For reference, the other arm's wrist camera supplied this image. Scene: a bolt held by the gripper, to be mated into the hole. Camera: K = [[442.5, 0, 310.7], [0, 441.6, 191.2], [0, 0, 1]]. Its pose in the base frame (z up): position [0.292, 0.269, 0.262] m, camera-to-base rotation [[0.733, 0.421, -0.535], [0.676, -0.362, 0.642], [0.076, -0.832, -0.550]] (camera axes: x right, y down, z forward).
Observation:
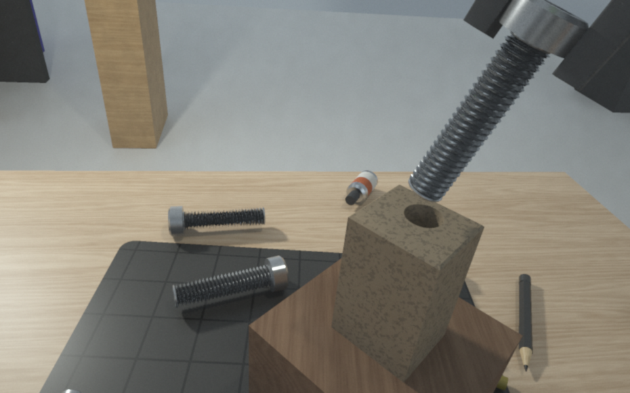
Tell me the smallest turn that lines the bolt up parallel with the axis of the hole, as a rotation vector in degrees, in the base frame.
[10, -16, 0]
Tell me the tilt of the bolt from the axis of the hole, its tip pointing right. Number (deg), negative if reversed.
-18
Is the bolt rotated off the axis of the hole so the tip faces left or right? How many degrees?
left, 18 deg
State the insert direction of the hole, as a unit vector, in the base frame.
[0.00, 0.00, -1.00]
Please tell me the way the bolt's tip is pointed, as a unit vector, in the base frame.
[-0.27, -0.16, -0.95]
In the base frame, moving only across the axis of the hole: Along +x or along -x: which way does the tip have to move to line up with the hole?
+x
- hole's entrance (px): (423, 215)
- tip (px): (424, 190)
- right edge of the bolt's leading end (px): (439, 198)
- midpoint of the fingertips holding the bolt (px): (520, 55)
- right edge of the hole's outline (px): (444, 220)
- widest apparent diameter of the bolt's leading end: 36 px
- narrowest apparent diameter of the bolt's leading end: 16 px
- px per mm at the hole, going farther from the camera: 1.3
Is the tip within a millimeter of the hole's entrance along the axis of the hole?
no
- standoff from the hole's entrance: 12 mm
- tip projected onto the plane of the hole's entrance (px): (417, 214)
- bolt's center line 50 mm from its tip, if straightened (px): (455, 70)
